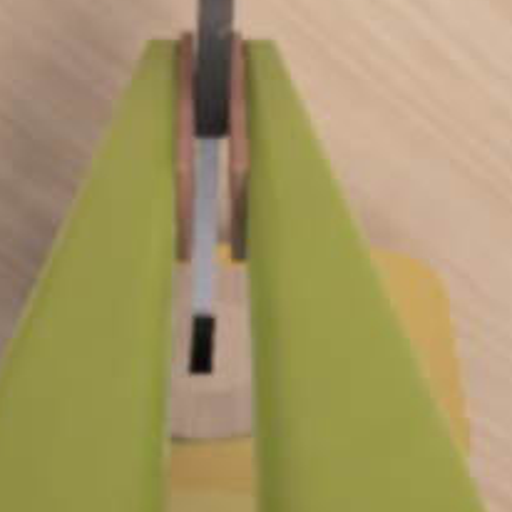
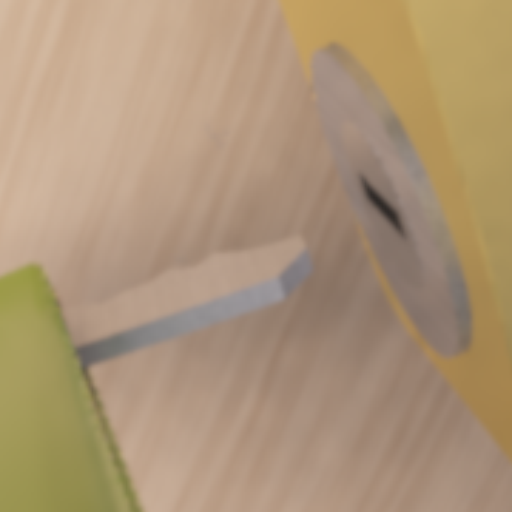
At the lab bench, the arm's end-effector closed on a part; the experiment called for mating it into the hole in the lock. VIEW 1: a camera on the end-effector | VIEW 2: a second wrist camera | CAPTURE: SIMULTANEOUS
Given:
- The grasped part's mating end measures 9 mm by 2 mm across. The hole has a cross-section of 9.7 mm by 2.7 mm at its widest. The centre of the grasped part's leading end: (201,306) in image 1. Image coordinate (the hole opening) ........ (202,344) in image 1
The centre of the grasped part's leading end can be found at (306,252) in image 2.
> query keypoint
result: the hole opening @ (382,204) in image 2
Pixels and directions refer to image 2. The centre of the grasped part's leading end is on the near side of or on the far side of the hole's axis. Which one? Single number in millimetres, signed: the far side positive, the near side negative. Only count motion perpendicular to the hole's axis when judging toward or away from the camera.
-2
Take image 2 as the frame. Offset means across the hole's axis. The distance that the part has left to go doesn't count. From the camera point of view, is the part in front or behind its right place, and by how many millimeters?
In front, 2 mm
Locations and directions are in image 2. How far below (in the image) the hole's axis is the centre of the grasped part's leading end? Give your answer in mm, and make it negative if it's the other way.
1
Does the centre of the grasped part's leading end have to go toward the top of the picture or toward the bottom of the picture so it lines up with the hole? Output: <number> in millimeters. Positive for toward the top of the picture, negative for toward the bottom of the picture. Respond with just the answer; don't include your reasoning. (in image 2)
1
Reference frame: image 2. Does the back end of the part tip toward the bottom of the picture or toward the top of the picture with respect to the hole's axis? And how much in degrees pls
Up, 4.4°
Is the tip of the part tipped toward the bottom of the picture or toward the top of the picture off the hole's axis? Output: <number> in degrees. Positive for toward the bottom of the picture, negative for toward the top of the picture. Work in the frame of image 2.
4.4
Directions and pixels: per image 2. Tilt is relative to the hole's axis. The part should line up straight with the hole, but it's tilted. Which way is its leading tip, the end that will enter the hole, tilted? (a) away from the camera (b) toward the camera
b
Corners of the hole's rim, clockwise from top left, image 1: (192,314), (216,315), (212,376), (187,375)
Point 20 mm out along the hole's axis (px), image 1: (201,200)
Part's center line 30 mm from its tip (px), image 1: (212,44)
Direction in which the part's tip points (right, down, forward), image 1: [-0.04, 0.92, 0.40]
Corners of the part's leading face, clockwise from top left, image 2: (300,235), (306,247), (313,269), (307,256)
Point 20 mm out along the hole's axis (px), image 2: (161,304)
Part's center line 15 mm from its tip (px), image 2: (131,314)
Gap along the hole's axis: 8 mm
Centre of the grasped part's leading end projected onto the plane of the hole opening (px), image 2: (391,213)
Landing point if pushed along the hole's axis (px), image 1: (202,358)
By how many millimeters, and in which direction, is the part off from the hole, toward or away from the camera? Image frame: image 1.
2 mm toward the camera
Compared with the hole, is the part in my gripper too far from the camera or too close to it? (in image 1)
It's too close to the camera.
